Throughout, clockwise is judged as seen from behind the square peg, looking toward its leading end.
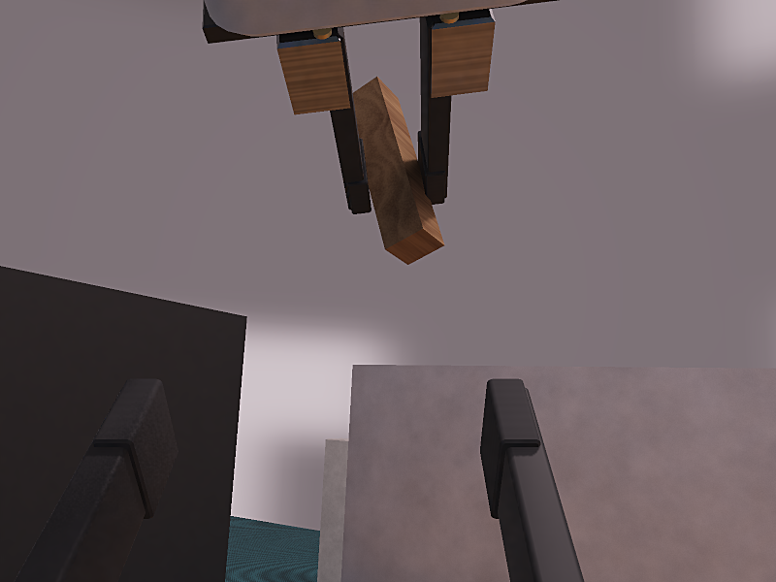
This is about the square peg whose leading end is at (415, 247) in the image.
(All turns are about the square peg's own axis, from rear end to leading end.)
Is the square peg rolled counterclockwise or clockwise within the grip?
clockwise
